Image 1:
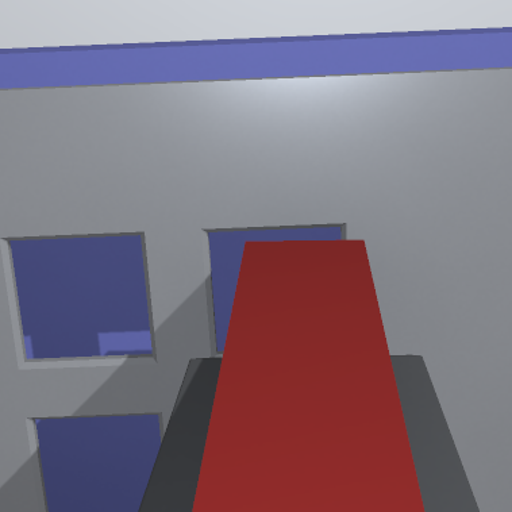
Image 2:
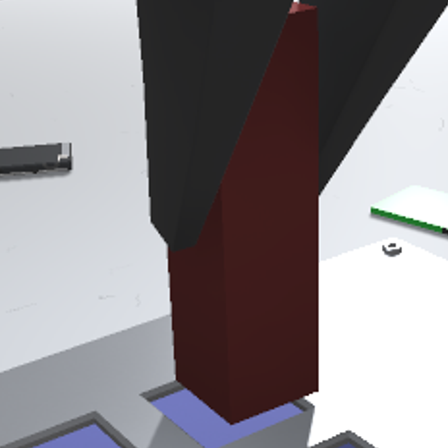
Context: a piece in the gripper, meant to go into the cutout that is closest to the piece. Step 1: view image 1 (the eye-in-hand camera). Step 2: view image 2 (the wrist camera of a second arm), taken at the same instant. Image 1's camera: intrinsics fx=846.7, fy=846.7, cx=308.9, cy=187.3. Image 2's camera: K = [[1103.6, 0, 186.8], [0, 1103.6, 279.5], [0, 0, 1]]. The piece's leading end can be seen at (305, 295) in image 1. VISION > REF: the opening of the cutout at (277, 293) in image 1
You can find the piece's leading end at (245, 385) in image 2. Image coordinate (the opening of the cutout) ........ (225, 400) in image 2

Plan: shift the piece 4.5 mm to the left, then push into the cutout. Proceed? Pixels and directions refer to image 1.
Yes. It's already straight, so go ahead.
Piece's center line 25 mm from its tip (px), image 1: (306, 369)
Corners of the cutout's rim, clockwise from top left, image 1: (206, 234), (341, 228), (345, 351), (216, 356)
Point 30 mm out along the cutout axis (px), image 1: (271, 384)
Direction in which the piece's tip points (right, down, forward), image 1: [-0.01, -0.26, 0.96]
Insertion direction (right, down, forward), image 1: [-0.01, -0.26, 0.96]
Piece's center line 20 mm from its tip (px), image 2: (242, 286)
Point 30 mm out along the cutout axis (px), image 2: (219, 248)
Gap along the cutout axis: 1.4 mm
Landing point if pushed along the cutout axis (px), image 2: (246, 392)
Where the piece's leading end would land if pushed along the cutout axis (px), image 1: (305, 292)
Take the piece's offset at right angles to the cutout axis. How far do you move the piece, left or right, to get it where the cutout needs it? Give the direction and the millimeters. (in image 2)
3.7 mm left
